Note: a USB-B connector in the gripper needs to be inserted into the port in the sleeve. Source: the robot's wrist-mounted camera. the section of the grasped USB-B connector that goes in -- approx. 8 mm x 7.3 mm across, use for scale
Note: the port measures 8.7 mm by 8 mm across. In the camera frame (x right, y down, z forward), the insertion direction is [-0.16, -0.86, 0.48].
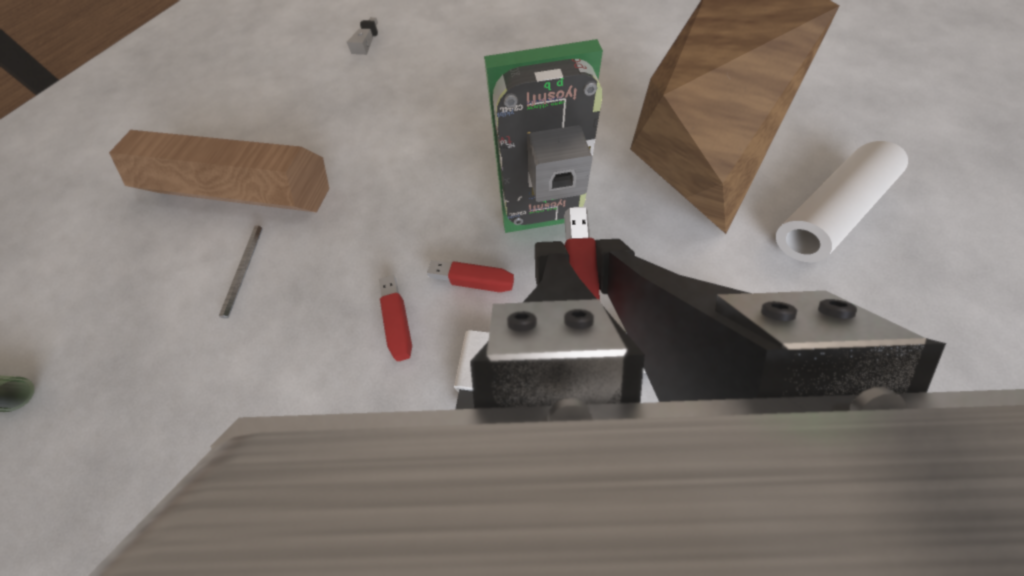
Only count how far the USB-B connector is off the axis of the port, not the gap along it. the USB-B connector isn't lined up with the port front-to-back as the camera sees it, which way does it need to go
back, away from the camera
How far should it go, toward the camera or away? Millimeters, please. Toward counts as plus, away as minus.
-4.8 mm
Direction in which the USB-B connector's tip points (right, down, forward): [-0.04, -0.98, 0.20]
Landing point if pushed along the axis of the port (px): (563, 170)
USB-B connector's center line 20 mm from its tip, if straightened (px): (590, 256)
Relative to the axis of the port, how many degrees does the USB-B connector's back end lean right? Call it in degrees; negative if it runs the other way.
-12
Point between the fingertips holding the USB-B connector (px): (577, 260)
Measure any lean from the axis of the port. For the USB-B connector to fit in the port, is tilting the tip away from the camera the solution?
Yes
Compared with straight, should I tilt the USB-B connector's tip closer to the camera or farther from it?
Farther from the camera.
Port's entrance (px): (562, 180)
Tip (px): (576, 210)
